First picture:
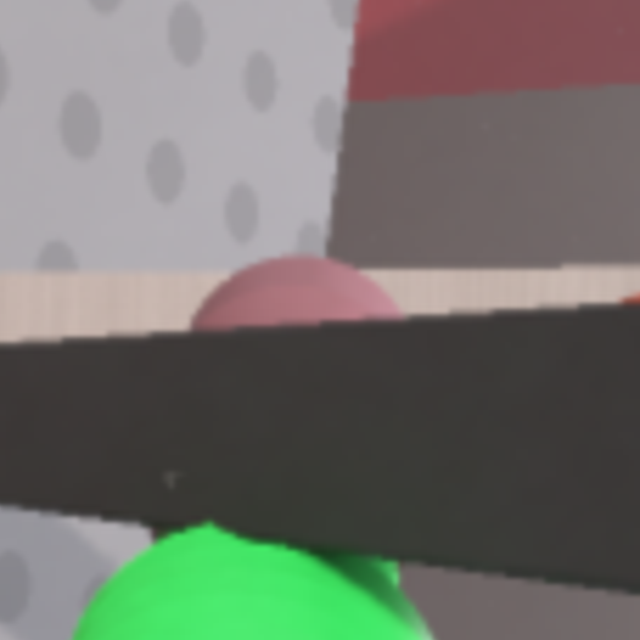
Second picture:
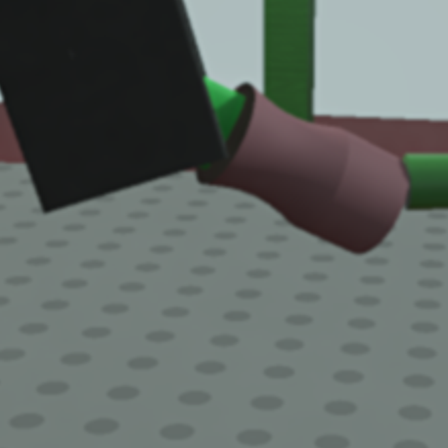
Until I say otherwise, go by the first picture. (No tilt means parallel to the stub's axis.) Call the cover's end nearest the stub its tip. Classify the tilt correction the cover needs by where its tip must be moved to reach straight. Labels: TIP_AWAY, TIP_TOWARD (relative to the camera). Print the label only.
TIP_TOWARD
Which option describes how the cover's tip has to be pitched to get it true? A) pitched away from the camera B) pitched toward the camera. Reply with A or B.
B
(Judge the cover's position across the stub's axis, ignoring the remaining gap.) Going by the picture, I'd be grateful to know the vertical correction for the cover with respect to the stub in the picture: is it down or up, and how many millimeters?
Down, 1.0 mm
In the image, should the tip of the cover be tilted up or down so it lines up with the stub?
down
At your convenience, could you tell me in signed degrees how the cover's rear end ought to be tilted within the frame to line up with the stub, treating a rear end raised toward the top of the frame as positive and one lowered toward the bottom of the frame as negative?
+13.3°
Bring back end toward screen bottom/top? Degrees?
Toward screen top, 13.3°
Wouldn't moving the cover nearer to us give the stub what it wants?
Yes
